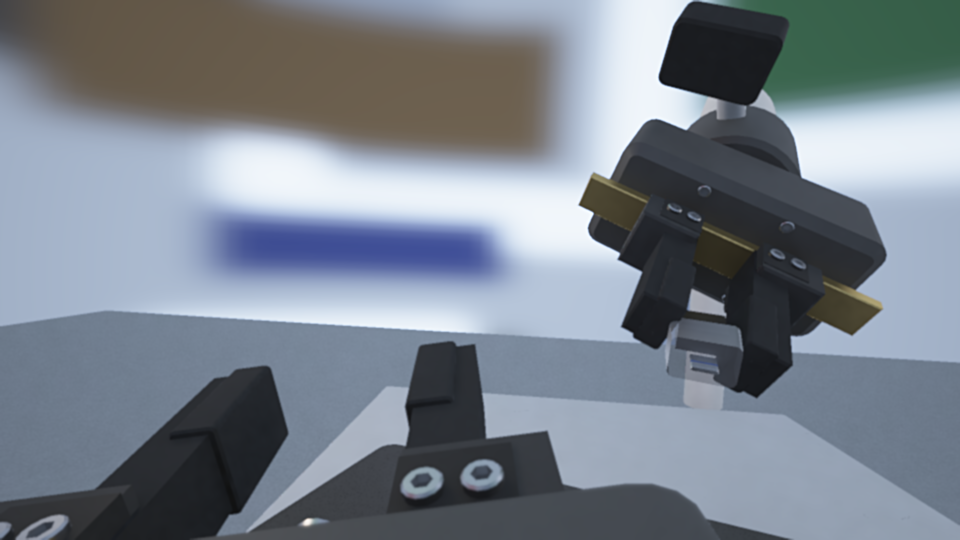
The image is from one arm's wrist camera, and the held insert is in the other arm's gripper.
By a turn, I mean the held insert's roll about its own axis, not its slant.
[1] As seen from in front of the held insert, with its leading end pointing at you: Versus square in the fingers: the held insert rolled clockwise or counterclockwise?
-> Counterclockwise
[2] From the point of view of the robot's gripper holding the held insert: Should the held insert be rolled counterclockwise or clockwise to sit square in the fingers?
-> Counterclockwise
